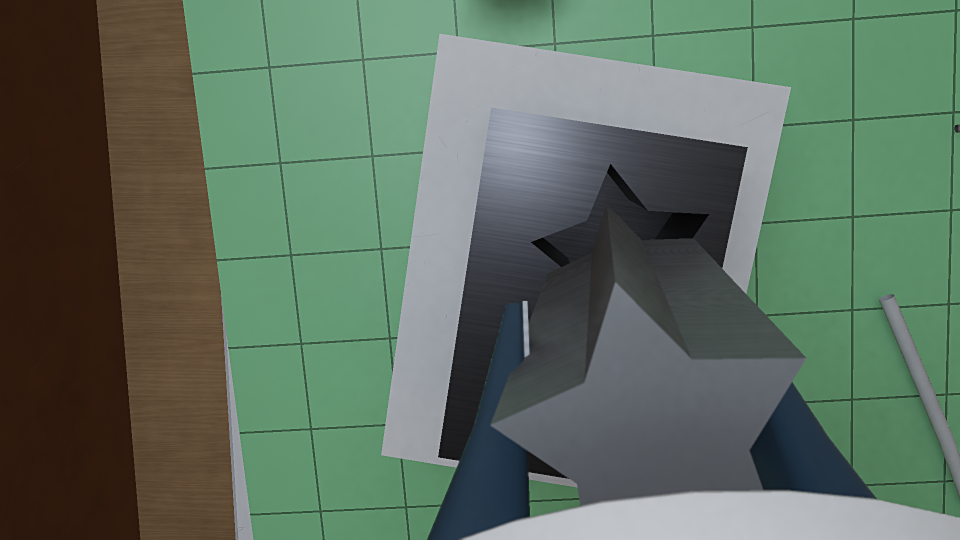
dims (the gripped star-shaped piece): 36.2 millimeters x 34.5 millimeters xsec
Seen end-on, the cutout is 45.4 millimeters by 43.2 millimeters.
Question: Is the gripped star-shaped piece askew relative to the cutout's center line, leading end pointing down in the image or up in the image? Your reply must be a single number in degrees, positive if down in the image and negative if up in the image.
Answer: +0.1
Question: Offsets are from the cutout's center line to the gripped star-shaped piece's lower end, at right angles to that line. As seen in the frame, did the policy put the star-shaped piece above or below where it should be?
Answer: Below
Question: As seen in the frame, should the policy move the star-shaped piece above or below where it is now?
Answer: Above
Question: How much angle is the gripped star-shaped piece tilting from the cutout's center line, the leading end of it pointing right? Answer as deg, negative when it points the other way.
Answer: +5.4
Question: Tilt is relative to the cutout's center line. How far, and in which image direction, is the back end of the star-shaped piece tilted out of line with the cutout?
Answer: 5.4° to the left
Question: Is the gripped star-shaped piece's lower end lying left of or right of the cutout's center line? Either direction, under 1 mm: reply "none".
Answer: none
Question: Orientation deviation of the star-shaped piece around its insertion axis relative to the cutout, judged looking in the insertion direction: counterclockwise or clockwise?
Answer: counterclockwise
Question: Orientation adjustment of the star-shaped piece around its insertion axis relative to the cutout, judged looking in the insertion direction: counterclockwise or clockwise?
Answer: clockwise
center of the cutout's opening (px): x=623, y=256
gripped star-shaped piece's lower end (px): x=625, y=279
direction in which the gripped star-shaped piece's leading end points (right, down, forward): [0.14, -0.17, 0.97]
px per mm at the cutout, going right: 4.0
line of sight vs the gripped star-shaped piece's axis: 9.8°
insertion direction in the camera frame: [0.05, -0.18, 0.98]
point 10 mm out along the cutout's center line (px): x=628, y=262
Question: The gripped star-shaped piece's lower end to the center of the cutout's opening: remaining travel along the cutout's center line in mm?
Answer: Unclear when looking along the axis: probably 3 to 25 mm. A side view would settle it.
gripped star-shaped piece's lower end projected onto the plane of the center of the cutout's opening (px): x=620, y=273
